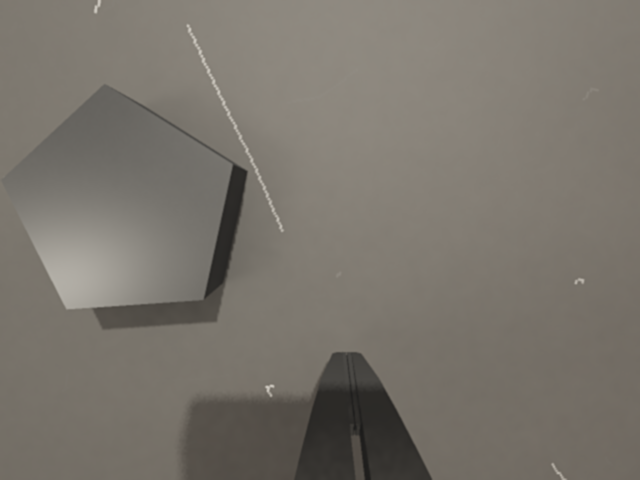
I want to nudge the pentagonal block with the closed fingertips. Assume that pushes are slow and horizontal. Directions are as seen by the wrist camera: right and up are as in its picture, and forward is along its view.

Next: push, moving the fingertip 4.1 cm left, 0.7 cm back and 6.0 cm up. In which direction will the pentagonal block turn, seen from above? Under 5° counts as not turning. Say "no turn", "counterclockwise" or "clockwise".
counterclockwise

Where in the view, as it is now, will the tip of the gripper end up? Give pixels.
(216, 172)
